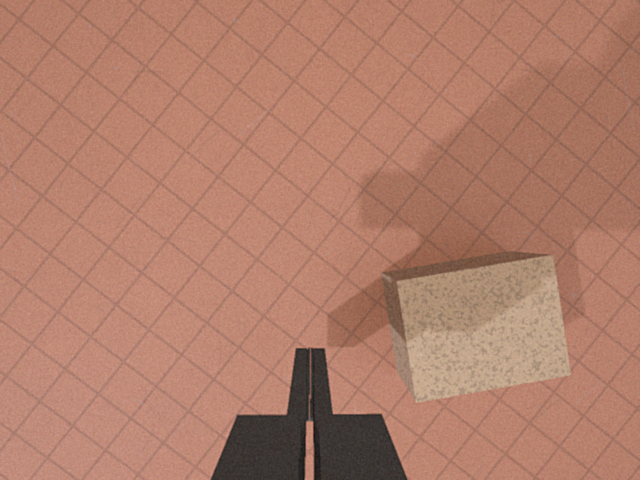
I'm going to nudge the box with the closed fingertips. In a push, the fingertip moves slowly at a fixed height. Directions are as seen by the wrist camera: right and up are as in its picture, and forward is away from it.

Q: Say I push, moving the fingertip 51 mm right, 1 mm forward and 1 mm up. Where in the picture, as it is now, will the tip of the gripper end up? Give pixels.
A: (433, 362)

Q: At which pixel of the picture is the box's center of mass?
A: (467, 319)

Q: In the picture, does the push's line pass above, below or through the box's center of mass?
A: Below it

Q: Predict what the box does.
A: It slides, and turns counterclockwise by about 10° (seen from above).

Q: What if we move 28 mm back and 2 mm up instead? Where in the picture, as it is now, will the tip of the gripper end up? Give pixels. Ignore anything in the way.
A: (307, 391)

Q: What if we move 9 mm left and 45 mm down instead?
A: (289, 475)
